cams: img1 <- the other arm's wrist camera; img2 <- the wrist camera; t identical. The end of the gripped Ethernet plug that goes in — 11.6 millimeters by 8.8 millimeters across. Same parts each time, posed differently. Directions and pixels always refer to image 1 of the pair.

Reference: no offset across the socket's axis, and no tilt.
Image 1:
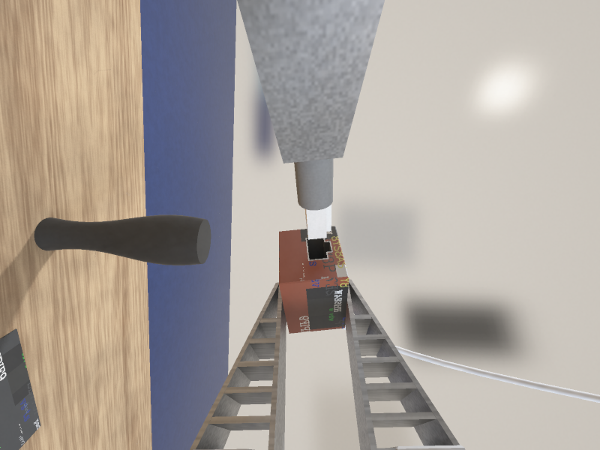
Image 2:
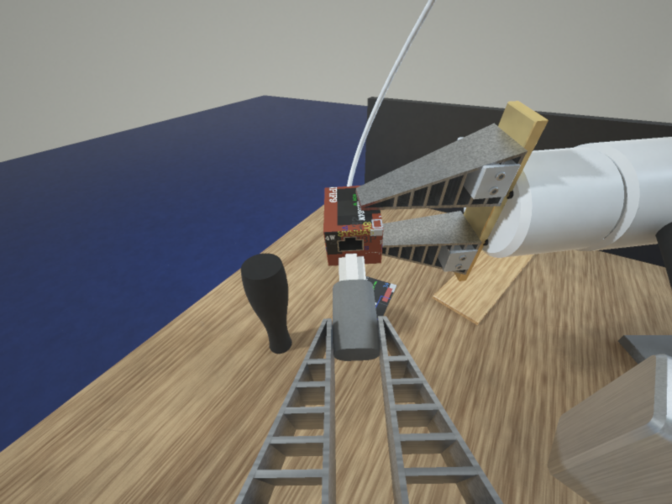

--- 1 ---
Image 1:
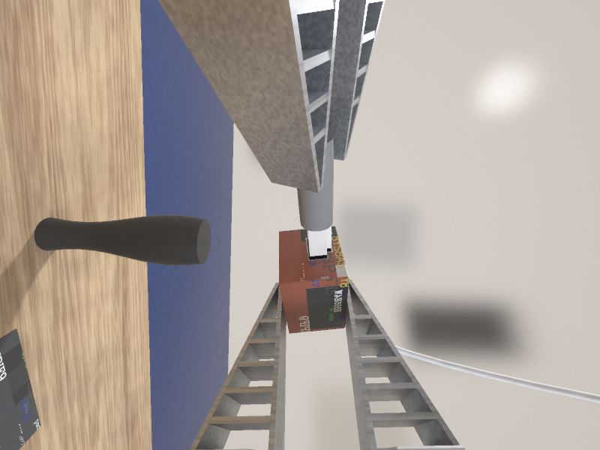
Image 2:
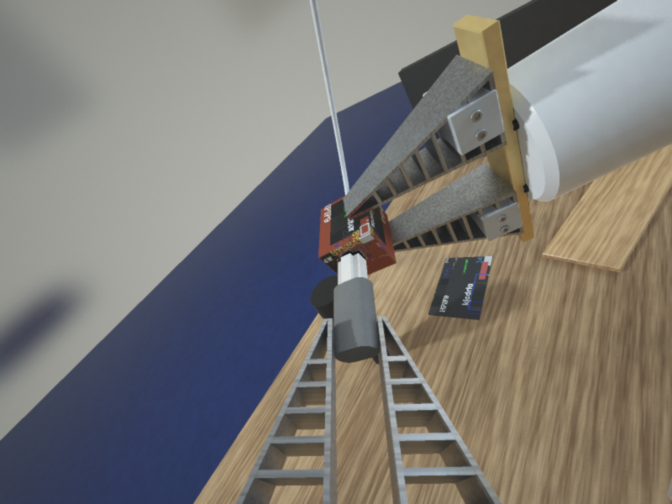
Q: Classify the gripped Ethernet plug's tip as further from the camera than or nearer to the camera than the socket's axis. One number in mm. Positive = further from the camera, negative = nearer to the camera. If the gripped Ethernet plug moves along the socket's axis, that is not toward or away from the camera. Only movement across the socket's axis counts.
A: +0.1
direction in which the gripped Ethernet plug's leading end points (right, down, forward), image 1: [0.07, 0.76, 0.65]

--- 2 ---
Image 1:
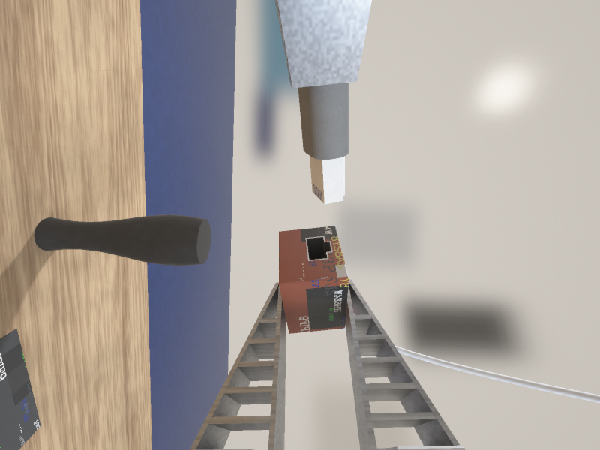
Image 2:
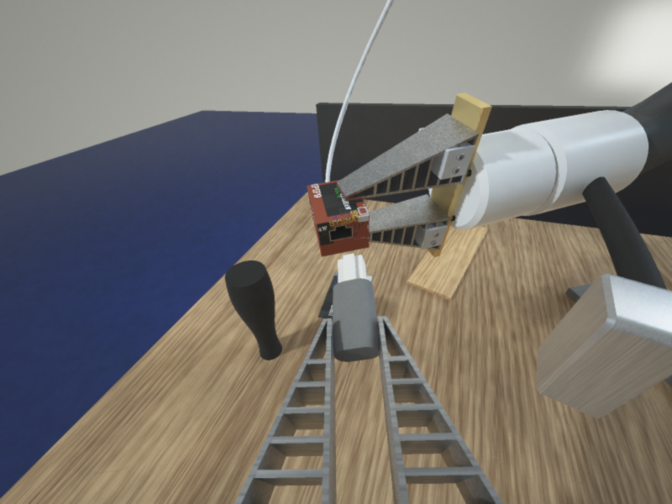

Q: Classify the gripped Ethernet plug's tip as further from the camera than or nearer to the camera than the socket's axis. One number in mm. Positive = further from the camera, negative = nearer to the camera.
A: +0.4
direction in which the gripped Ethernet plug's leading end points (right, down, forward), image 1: [0.09, 0.87, 0.49]

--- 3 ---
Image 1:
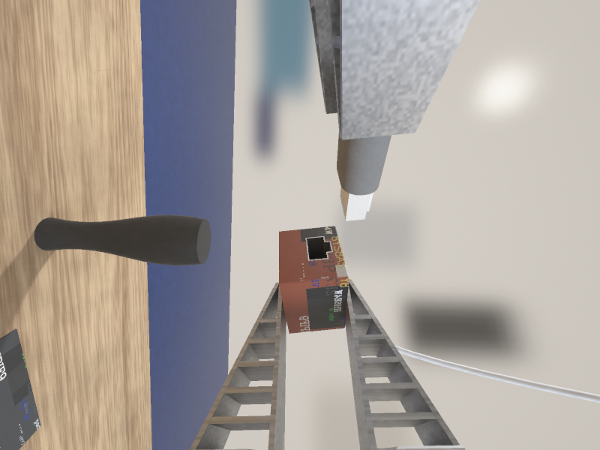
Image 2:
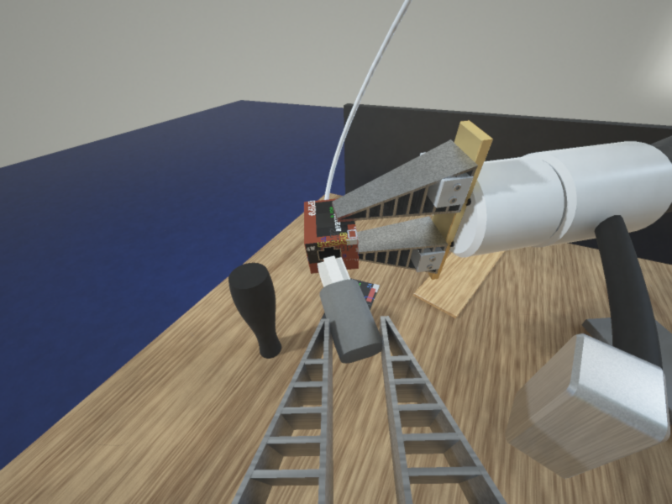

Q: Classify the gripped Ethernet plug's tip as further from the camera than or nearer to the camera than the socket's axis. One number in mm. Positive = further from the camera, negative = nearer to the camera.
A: +2.1
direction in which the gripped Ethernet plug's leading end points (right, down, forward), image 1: [0.06, 0.61, 0.79]

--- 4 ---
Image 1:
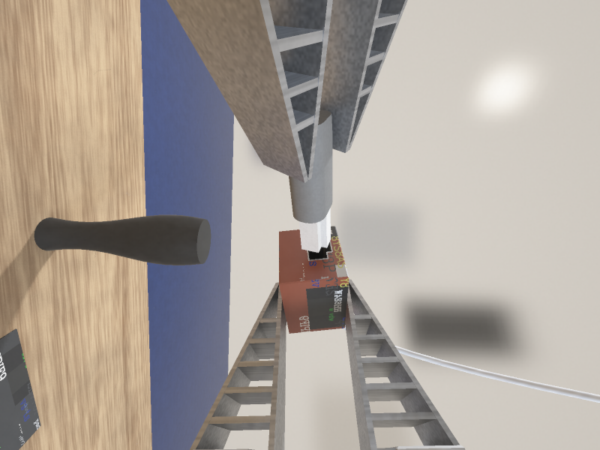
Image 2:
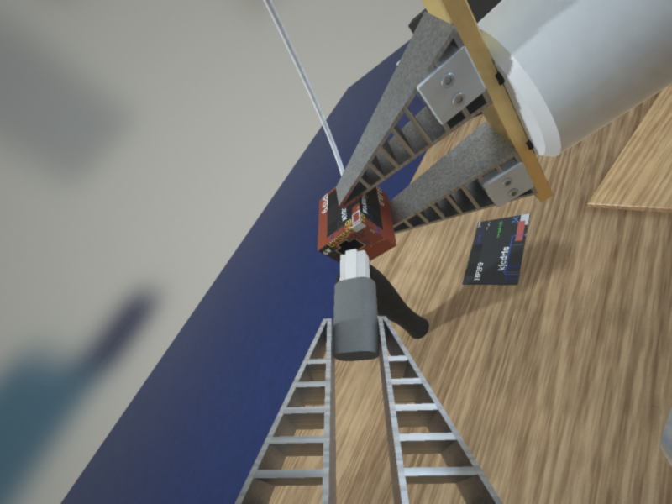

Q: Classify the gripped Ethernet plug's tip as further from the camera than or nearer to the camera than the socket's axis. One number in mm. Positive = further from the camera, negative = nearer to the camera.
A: -2.0
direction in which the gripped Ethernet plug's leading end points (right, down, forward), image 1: [0.08, 0.79, 0.61]
